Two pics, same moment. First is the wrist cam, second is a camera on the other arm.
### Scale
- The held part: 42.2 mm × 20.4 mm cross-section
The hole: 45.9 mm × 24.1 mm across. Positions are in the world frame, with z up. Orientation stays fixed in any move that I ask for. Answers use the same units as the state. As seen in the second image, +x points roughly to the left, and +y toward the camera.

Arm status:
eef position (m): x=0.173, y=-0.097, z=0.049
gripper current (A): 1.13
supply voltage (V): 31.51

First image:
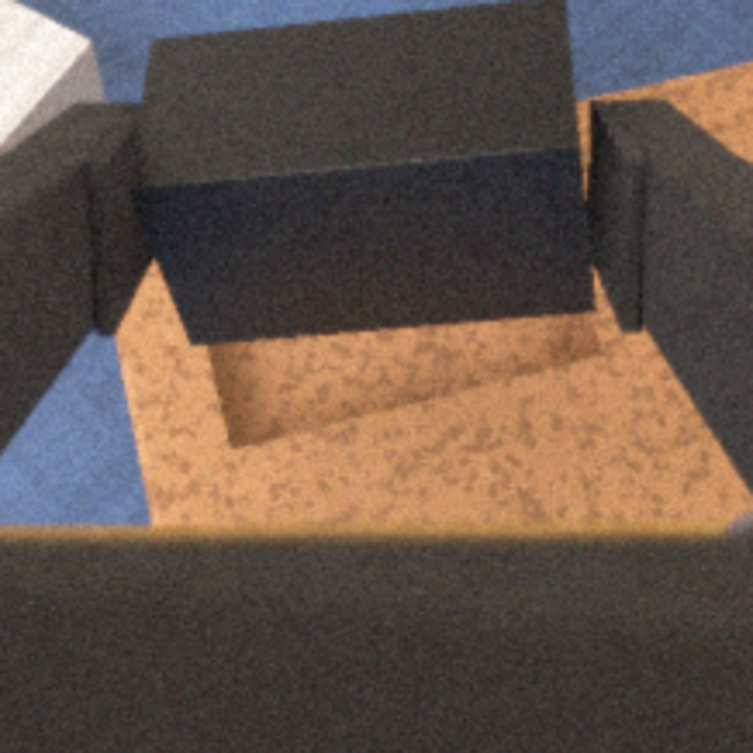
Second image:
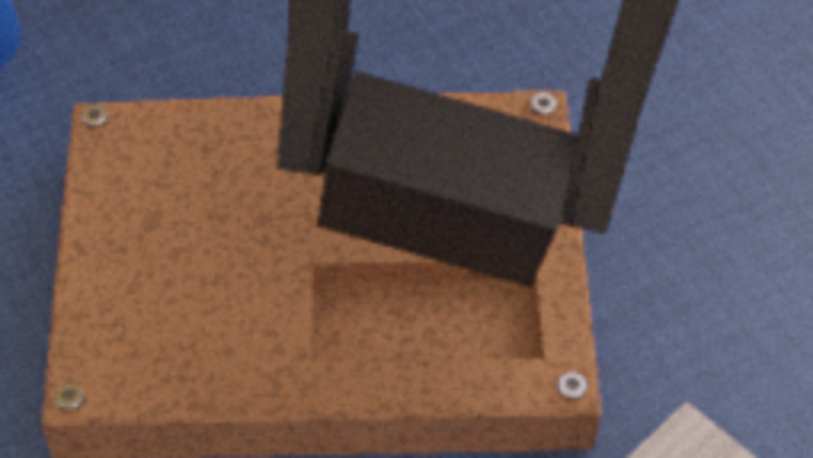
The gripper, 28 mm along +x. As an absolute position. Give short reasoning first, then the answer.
Now at x=0.173, y=-0.097, z=0.049
Move by x=0.028, y=0.000, z=0.000
x: 0.173 + 0.028 = 0.201
y: -0.097 + 0.000 = -0.097
z: 0.049 + 0.000 = 0.049
So: x=0.201, y=-0.097, z=0.049

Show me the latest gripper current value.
1.13 A

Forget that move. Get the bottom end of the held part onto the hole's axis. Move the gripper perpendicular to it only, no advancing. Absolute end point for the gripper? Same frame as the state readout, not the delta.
x=0.175, y=-0.091, z=0.049
